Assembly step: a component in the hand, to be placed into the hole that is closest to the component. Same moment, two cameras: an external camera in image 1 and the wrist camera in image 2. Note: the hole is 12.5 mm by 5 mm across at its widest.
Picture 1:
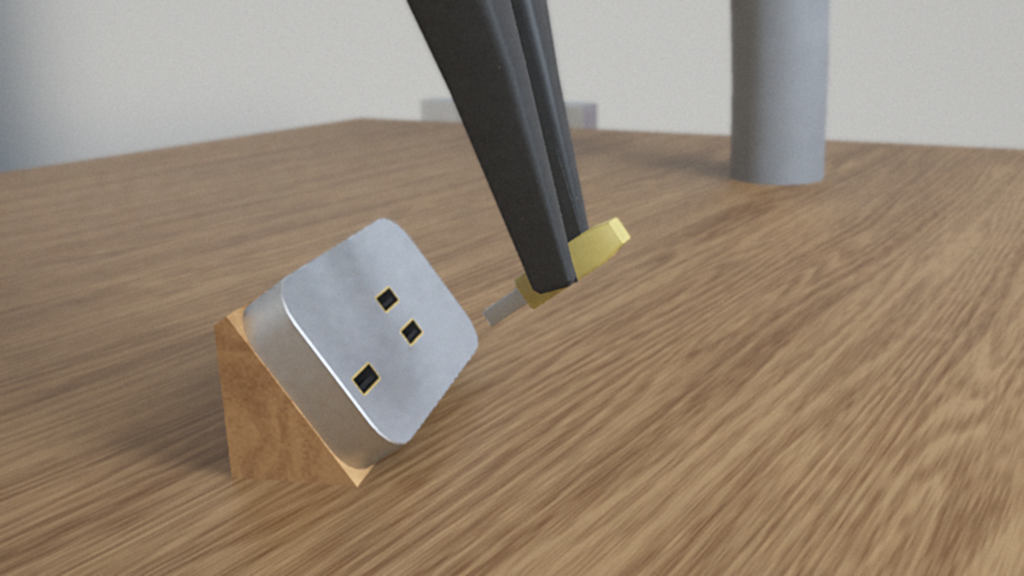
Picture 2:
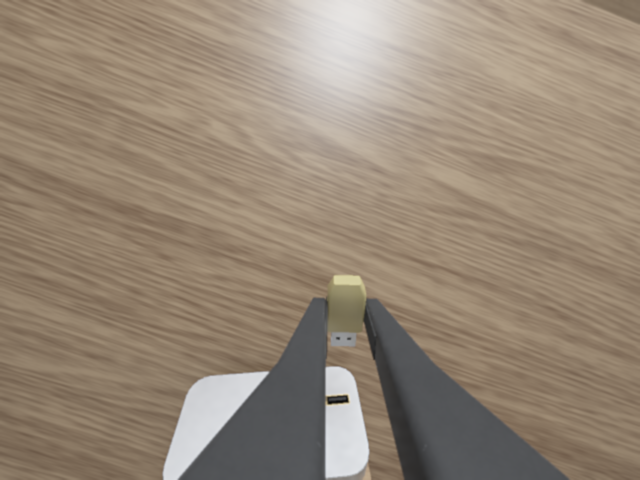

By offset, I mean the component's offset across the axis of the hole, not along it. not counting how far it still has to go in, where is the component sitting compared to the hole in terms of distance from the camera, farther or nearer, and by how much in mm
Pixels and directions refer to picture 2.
farther, 4.8 mm

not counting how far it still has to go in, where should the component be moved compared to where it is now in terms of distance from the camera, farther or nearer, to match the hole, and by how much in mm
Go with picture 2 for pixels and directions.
nearer, 4.8 mm

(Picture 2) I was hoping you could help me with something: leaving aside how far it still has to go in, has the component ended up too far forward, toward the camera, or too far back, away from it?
back

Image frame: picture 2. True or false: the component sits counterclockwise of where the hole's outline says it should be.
False.

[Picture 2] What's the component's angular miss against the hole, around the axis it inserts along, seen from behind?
6.3 degrees clockwise
